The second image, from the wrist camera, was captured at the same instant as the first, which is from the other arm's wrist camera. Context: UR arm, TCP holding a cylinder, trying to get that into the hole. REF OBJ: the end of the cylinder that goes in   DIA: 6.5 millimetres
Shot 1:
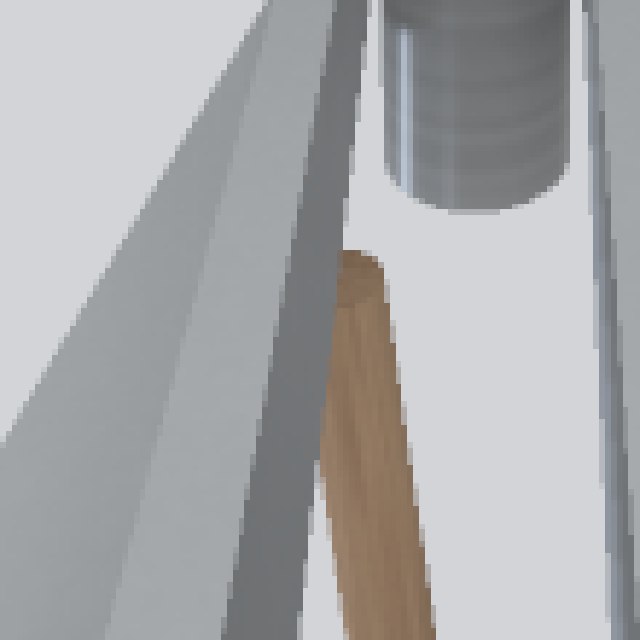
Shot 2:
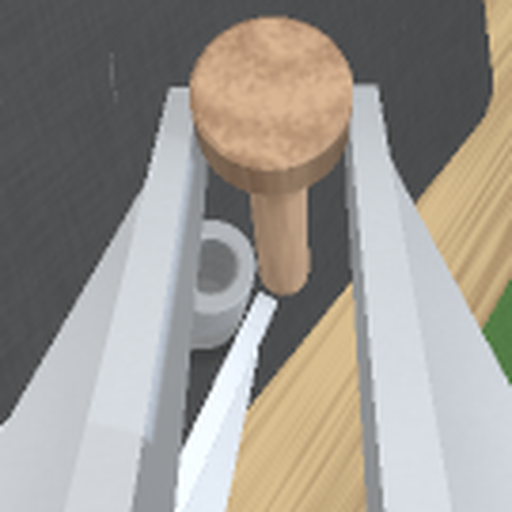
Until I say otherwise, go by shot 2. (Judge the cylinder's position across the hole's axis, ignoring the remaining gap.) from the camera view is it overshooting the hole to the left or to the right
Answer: to the right
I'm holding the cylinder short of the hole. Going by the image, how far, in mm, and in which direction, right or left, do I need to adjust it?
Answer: 9.9 mm, left
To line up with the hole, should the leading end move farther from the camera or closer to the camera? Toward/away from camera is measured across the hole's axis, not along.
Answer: Farther
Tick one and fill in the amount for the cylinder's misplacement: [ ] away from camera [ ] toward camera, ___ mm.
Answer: Toward camera, 1.0 mm
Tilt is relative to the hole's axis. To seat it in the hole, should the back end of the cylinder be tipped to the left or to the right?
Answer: right
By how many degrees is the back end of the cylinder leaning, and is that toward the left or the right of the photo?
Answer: 7.0°, toward the left.
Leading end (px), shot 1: (338, 279)
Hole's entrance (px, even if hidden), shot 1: (477, 157)
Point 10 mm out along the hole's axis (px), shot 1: (477, 284)
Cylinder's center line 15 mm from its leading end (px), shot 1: (365, 466)
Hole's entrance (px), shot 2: (210, 264)
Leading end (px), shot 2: (284, 269)
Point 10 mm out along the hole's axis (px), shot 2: (214, 242)
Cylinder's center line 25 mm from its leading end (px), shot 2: (279, 204)
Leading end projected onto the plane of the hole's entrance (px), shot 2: (276, 290)
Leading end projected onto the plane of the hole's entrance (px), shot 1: (334, 148)
